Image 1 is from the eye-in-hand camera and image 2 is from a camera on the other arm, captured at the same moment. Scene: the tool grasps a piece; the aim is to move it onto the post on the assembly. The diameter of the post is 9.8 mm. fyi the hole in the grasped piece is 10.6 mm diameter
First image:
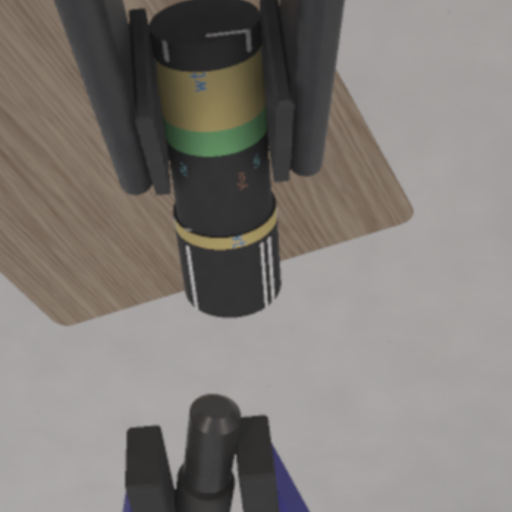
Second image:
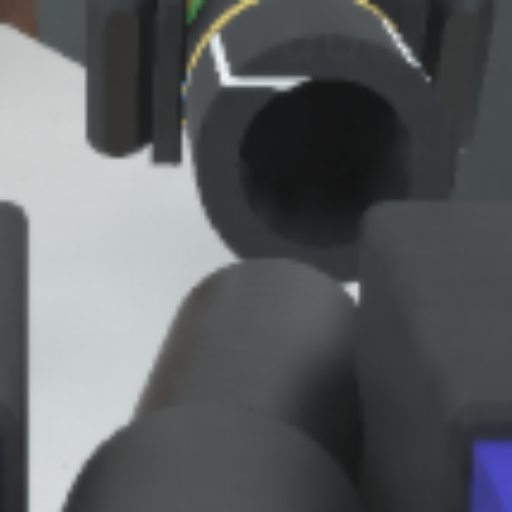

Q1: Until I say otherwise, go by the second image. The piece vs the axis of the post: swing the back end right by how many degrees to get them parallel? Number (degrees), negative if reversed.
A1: 10
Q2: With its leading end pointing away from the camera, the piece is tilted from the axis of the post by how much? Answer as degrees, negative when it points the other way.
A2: -4
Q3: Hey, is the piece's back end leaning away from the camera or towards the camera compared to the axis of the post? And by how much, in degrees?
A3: Away, 4°
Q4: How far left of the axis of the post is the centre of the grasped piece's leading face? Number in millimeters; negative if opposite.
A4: 0
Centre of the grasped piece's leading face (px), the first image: [232, 285]
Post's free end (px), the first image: [216, 406]
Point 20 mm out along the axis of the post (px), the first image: [226, 331]
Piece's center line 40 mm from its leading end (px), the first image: [209, 64]
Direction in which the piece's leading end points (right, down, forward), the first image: [0.13, 0.79, 0.60]
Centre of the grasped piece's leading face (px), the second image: [326, 163]
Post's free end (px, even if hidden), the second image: [275, 342]
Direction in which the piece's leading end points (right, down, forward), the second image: [-0.02, 0.26, -0.96]
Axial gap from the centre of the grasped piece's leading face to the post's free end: 31 mm
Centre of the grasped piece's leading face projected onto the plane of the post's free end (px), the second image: [274, 339]
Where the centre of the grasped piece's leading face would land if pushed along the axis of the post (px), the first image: [215, 407]
